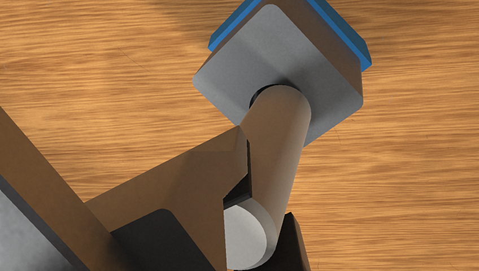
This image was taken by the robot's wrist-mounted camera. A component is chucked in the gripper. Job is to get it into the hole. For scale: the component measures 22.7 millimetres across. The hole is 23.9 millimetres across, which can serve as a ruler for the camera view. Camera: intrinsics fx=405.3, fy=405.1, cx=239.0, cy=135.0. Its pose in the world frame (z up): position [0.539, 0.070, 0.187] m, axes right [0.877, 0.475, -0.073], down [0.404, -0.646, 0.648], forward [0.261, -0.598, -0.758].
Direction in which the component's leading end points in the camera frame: [0.26, -0.41, 0.87]
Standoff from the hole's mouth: 1 mm
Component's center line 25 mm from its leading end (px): (270, 137)
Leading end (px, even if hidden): (282, 111)

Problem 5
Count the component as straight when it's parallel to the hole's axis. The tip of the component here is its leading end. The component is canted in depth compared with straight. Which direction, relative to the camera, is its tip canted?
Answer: Away from the camera

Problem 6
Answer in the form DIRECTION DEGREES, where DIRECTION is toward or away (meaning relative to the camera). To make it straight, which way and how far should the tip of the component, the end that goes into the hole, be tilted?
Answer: toward 6

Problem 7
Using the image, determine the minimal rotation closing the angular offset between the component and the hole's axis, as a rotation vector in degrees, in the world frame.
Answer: [5, 5, 1]

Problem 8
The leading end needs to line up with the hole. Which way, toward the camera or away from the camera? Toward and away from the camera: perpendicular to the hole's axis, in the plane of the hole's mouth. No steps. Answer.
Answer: Away

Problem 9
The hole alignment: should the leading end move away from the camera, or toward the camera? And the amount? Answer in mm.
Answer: 1 mm away

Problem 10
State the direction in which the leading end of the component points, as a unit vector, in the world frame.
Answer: [0.29, -0.13, -0.95]

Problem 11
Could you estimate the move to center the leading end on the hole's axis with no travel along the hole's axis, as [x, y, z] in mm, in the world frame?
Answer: [-1.0, -1.7, -0.1]

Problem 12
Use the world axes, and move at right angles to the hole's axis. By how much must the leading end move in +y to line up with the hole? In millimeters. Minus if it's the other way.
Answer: -2
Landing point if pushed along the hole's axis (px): (282, 109)
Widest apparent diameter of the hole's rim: 60 px
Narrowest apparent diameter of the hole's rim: 52 px
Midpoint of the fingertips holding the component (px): (241, 192)
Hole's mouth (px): (278, 111)

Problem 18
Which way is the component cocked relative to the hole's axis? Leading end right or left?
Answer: Right

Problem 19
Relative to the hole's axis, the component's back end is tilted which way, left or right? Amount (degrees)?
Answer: 3° left
